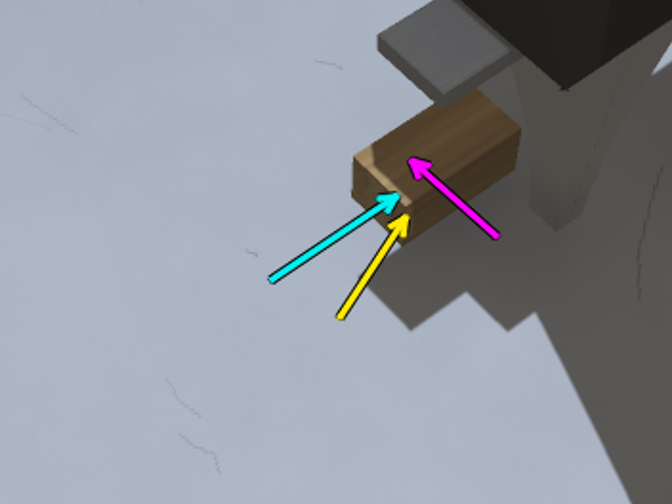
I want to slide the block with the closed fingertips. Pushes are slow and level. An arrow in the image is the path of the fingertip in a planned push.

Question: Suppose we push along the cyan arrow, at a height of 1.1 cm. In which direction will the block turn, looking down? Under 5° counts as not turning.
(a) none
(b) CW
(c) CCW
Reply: a
